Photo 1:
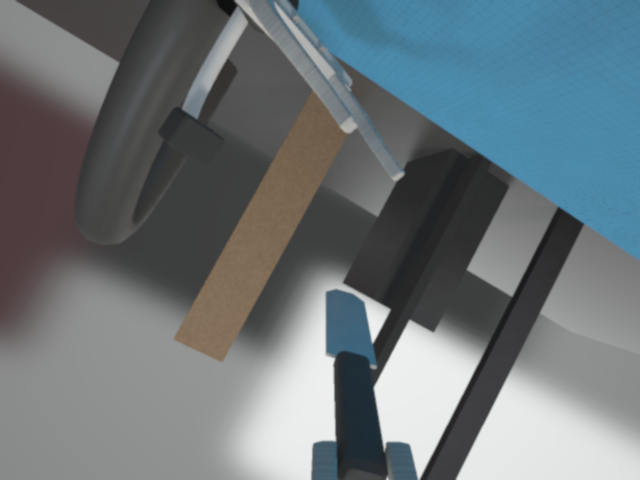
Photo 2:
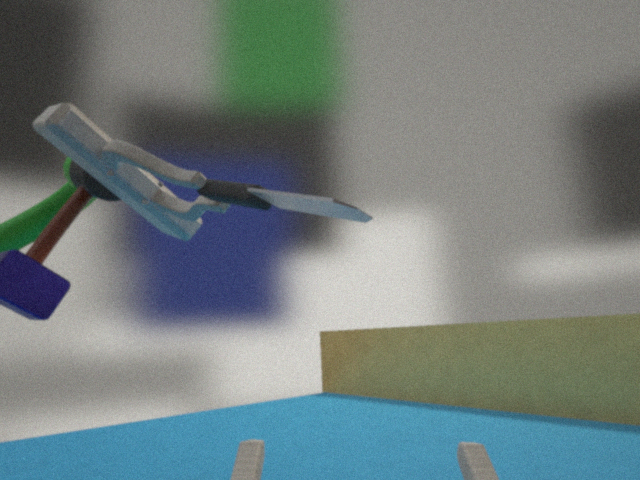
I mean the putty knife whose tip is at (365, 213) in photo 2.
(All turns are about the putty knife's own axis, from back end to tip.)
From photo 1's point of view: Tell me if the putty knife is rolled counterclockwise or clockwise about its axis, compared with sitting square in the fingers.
clockwise
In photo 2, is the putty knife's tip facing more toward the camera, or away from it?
toward
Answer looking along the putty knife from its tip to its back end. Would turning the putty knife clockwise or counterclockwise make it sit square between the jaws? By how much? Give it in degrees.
clockwise, 16.6°
